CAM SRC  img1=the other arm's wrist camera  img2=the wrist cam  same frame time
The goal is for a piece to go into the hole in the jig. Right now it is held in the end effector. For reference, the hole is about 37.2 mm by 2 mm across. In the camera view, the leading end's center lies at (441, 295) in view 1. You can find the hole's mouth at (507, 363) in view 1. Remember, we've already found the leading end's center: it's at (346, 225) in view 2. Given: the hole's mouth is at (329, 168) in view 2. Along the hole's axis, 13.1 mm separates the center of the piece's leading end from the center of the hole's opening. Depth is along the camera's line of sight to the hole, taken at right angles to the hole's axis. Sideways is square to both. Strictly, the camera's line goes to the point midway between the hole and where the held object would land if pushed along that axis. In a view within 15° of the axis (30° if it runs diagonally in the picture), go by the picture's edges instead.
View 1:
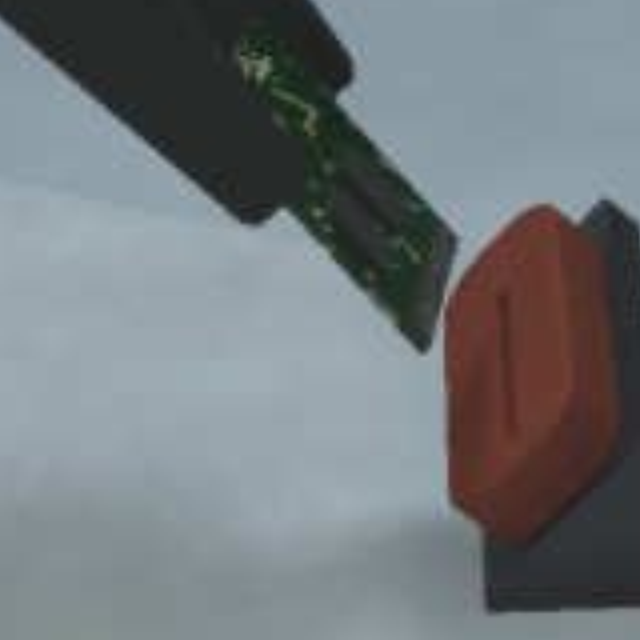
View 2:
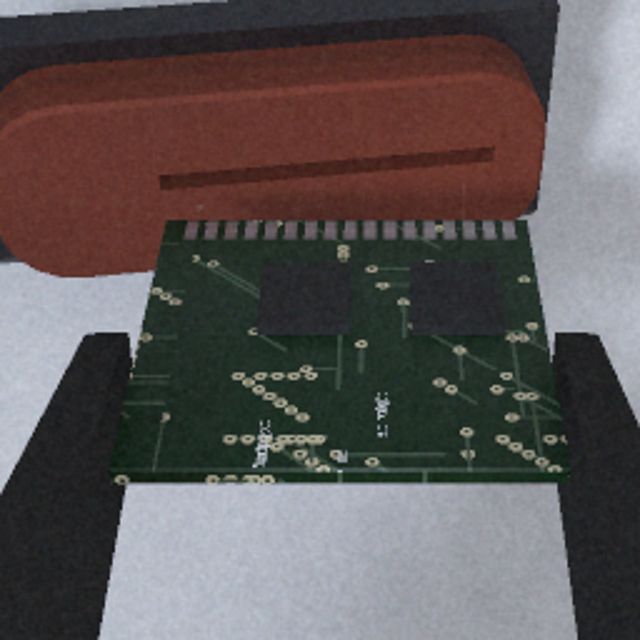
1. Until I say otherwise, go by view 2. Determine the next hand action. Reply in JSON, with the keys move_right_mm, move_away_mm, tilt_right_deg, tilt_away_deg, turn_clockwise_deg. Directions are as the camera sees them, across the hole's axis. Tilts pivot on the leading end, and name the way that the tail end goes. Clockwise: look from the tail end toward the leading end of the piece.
{"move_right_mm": -0.4, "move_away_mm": 2.0, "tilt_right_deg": 8, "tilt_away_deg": 9, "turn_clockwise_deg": 0}
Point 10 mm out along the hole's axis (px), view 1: (449, 319)
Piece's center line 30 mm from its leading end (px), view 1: (284, 121)
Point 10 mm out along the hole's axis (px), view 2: (342, 223)
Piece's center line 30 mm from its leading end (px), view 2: (341, 403)
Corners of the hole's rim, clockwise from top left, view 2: (158, 175), (494, 146), (493, 161), (160, 190)
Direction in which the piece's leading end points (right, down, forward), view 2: [0.00, -0.59, 0.81]
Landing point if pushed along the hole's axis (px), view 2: (329, 153)
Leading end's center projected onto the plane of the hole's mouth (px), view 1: (517, 352)
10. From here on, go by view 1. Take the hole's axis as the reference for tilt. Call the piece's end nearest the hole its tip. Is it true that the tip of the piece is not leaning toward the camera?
No
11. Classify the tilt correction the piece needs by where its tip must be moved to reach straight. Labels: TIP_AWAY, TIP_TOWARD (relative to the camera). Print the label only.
TIP_AWAY
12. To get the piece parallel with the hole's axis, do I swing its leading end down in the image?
No
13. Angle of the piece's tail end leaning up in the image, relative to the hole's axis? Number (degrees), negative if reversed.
10
